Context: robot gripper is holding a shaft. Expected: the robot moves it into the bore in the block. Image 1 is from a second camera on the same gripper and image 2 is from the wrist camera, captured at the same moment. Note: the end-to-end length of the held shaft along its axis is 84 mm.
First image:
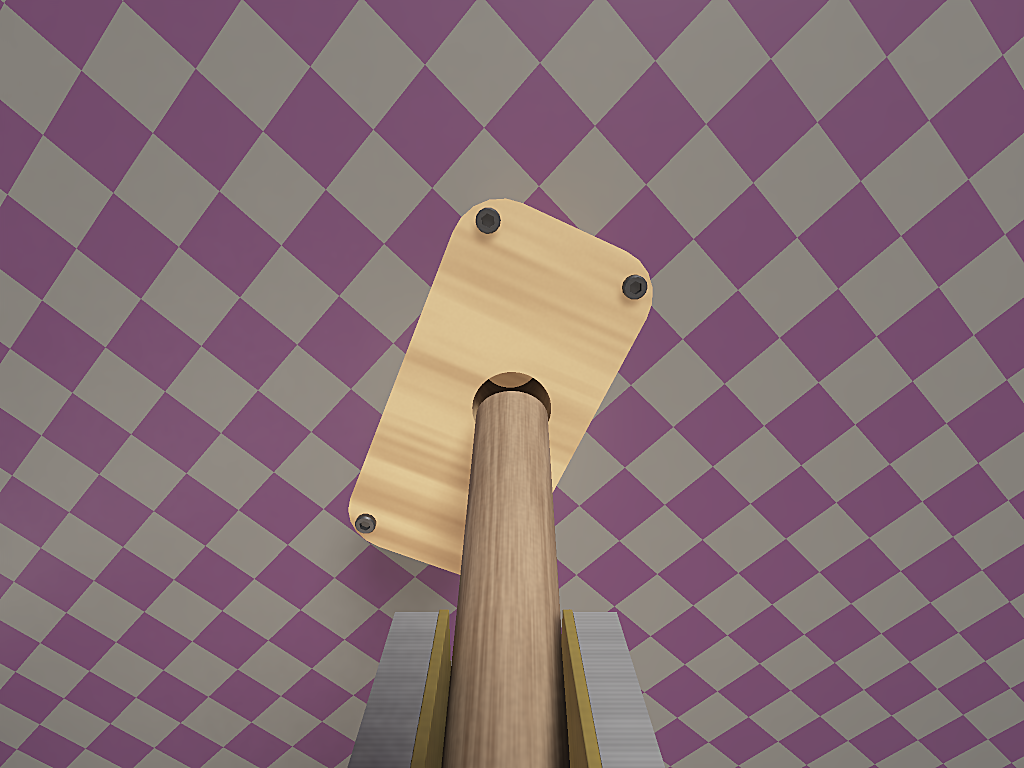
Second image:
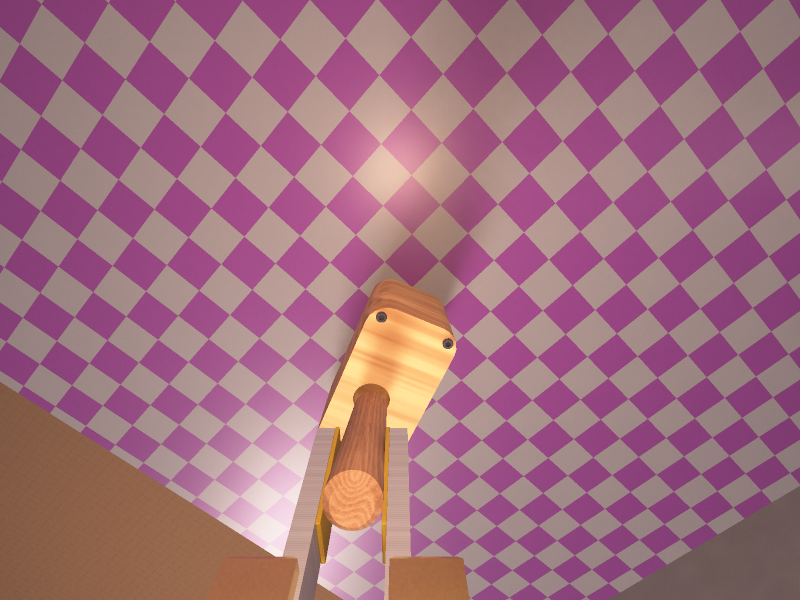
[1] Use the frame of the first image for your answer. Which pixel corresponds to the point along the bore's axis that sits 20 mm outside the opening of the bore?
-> [513, 452]
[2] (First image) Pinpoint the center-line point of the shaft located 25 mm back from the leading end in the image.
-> [510, 511]
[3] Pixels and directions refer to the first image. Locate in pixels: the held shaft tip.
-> [511, 411]
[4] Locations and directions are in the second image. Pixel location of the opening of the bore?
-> [371, 399]
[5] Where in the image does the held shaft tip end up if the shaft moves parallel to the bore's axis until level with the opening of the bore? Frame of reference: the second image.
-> [371, 401]
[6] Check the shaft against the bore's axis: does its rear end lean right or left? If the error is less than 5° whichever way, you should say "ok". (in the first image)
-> ok
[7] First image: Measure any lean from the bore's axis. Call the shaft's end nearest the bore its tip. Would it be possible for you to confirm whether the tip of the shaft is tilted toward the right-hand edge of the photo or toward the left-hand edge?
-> It is tilted toward the right-hand edge.
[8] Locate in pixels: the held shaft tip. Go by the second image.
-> [370, 406]
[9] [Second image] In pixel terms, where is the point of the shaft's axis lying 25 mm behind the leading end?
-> [367, 424]
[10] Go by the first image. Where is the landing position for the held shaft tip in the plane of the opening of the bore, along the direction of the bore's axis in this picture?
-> [511, 404]
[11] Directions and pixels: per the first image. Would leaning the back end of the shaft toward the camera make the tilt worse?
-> No
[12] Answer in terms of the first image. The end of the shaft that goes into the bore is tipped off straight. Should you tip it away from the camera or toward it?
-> away
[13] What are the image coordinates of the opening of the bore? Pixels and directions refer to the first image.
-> [511, 409]
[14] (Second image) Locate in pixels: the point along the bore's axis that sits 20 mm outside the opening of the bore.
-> [368, 427]
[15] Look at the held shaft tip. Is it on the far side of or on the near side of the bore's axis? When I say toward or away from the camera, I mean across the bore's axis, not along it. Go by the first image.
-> near side
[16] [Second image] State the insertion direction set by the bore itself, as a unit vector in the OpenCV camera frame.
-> [0.00, -0.33, 0.94]
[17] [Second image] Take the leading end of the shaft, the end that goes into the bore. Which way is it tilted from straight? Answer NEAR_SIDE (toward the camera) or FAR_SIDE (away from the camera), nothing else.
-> FAR_SIDE
